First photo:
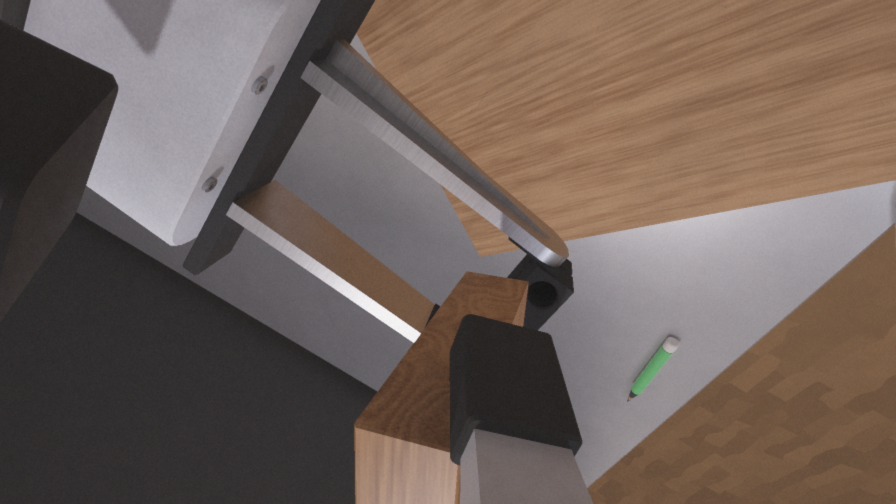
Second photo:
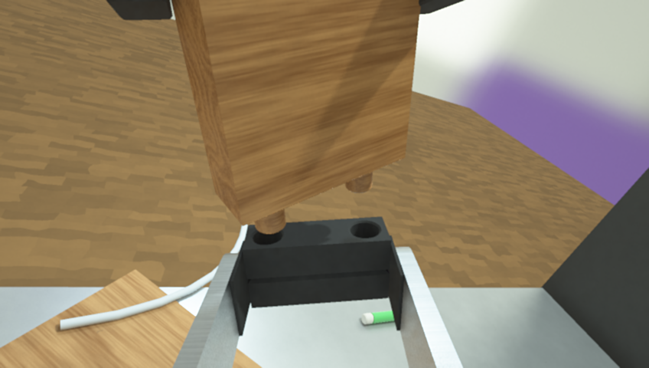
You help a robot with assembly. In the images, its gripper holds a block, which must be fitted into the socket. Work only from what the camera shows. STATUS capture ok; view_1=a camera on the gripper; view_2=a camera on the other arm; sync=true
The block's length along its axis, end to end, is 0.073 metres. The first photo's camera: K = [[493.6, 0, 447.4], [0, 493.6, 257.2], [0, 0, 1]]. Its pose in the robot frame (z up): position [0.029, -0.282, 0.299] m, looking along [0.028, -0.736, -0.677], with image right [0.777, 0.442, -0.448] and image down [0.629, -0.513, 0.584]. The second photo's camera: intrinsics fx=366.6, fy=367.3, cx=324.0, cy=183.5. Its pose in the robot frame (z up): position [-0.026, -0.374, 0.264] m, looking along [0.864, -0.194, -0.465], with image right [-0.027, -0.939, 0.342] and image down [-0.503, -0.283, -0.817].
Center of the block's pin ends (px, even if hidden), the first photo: (496, 342)
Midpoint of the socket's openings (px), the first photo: (511, 327)
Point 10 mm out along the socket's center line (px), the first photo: (509, 345)
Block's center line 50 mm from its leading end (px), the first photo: (445, 462)
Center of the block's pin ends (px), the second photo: (317, 204)
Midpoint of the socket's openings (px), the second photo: (316, 232)
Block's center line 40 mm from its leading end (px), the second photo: (310, 59)
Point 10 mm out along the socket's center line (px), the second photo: (314, 203)
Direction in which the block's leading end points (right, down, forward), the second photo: [0.03, 0.84, 0.55]
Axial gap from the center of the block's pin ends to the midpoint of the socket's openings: 11.7 mm
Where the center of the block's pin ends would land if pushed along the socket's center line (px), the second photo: (319, 239)
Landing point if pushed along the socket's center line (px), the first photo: (500, 322)
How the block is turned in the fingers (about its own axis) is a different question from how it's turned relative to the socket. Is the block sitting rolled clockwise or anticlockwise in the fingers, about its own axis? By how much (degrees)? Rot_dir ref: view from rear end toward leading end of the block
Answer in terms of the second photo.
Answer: Anticlockwise, 15 degrees
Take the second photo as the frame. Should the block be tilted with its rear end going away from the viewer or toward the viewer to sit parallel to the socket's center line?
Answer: Away
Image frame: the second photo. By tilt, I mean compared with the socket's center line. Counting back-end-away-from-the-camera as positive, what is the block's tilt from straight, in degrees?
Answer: -7 degrees
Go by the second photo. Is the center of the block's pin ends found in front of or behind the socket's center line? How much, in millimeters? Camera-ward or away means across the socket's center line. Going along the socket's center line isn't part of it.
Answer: In front, 4.0 mm
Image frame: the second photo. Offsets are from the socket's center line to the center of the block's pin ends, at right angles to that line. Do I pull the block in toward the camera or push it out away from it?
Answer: Push it out away from the camera, 4.0 mm.
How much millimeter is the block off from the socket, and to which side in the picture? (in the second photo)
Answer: 0.8 mm to the right
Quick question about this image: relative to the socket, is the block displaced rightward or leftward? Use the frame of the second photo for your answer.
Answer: It's displaced rightward.
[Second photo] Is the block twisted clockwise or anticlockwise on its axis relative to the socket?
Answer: Anticlockwise
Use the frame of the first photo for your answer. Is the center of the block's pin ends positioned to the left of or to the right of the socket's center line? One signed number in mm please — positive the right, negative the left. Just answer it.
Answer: -3.8
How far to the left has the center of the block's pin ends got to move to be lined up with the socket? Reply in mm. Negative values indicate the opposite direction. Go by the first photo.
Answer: -3.8
